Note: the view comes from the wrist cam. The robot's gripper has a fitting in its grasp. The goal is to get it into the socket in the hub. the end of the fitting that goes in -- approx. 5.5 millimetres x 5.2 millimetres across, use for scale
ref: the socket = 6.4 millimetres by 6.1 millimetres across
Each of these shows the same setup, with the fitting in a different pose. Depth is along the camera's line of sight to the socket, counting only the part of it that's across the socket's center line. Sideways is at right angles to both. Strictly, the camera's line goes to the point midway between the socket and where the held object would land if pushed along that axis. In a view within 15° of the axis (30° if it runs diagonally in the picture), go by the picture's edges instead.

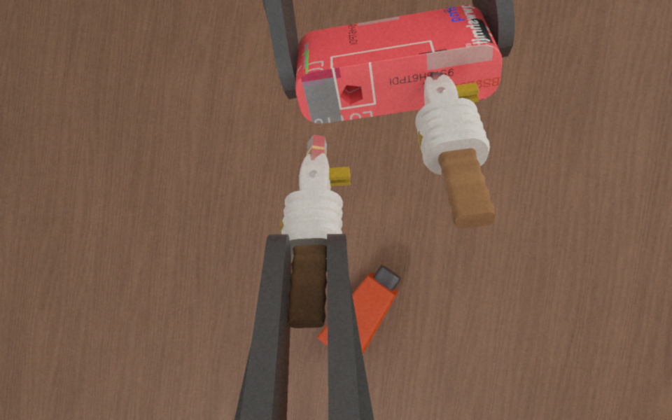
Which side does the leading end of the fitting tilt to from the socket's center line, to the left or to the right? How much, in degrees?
right, 3°

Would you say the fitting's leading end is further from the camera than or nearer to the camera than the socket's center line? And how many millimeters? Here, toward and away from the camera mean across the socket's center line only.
further, 12.6 mm

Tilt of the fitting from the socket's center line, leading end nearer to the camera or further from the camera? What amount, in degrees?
nearer, 5°
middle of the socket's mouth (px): [352, 94]

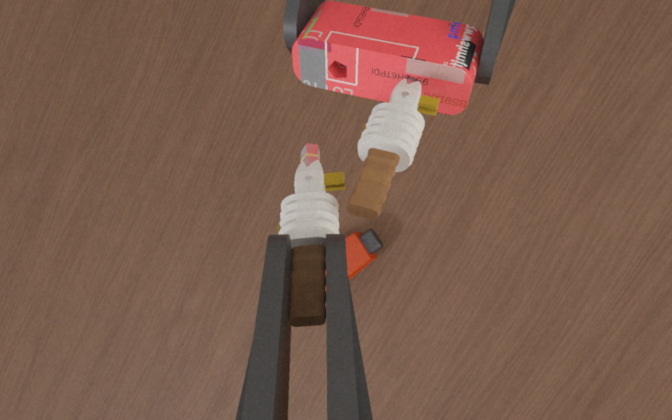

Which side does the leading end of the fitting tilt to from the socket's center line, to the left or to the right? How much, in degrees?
left, 16°

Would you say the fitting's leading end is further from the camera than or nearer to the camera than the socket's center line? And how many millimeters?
further, 9.6 mm

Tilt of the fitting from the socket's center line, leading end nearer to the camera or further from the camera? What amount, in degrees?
further, 13°
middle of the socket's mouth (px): [338, 70]

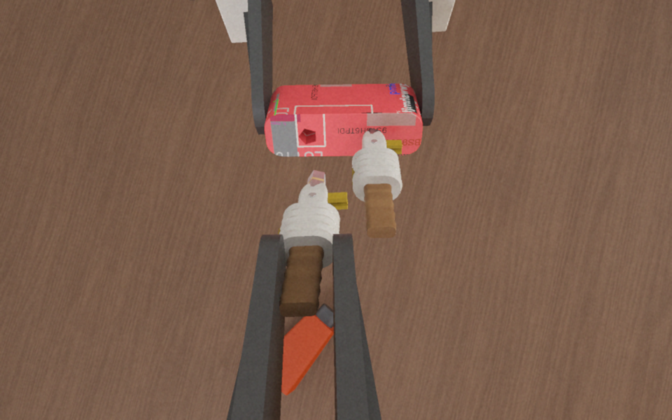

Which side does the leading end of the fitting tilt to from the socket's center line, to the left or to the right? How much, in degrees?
right, 2°

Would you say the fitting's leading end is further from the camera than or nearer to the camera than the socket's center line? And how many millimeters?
nearer, 3.1 mm

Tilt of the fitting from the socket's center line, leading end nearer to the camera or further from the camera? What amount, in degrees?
further, 7°
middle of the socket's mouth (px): [308, 136]

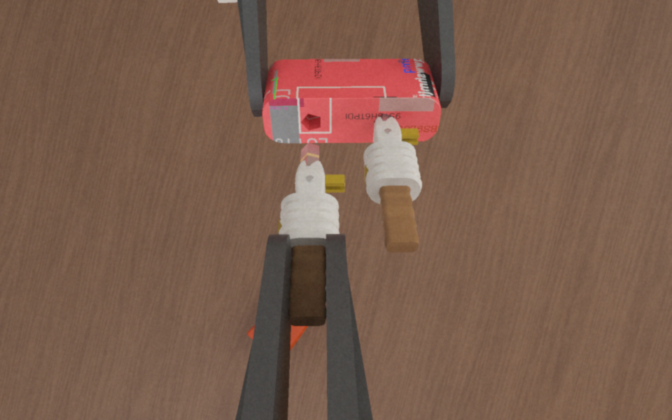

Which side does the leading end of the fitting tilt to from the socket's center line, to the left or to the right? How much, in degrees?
0°

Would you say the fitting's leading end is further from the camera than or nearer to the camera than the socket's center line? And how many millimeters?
0.0 mm

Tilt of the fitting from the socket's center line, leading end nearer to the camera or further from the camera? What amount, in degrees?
0°
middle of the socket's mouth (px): [311, 122]

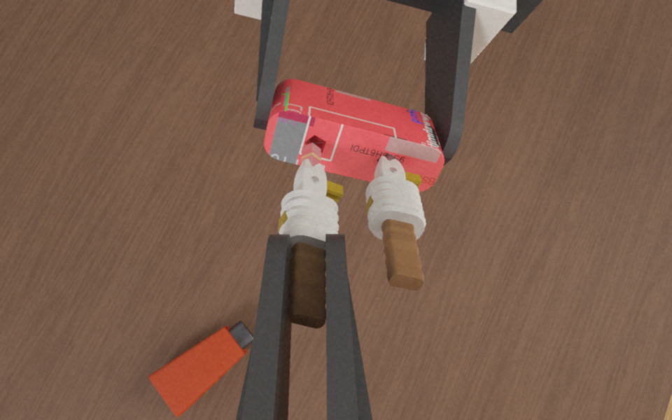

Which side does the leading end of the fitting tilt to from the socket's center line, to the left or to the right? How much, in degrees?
left, 1°

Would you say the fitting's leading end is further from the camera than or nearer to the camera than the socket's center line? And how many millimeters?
nearer, 0.2 mm

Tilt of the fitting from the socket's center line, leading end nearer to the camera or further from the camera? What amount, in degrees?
nearer, 9°
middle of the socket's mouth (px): [315, 144]

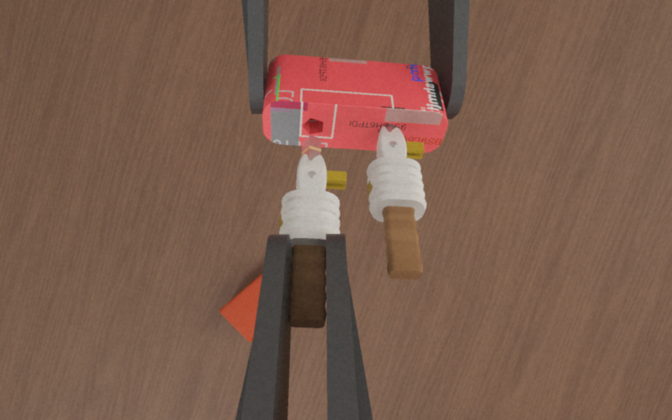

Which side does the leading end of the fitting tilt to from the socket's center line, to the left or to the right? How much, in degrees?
0°

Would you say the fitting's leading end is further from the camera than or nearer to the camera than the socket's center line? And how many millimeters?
0.0 mm

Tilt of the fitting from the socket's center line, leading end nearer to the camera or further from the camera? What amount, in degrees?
0°
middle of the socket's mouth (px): [313, 126]
